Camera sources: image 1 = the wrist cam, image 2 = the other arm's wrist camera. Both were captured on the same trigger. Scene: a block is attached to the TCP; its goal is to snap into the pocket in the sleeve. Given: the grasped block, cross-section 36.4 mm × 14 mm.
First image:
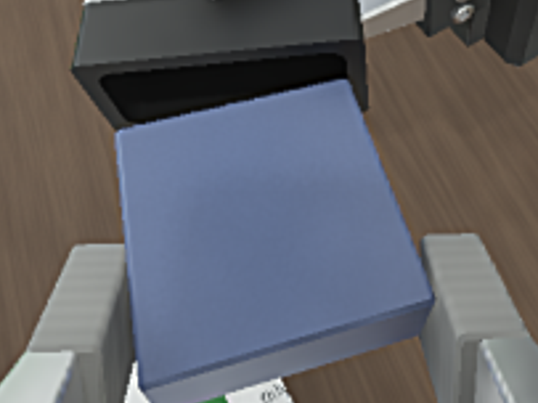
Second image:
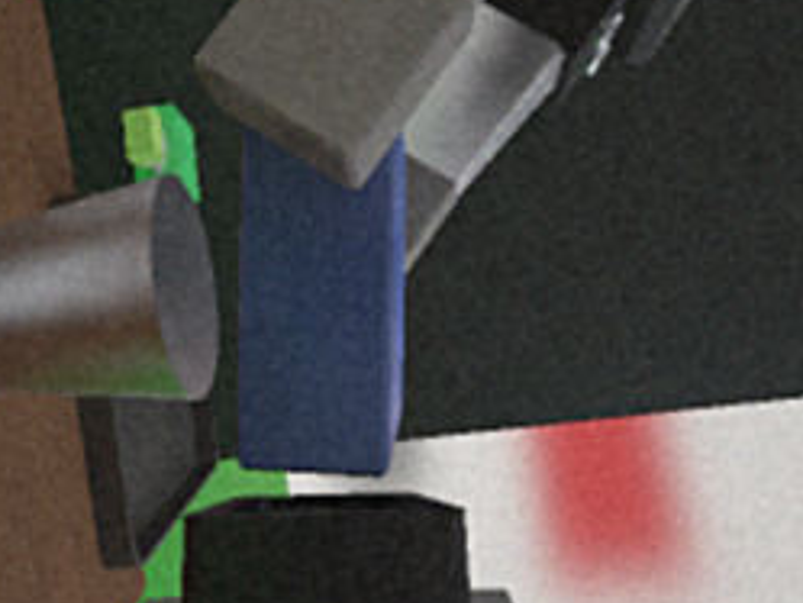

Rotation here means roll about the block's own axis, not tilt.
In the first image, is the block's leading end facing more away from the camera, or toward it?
away
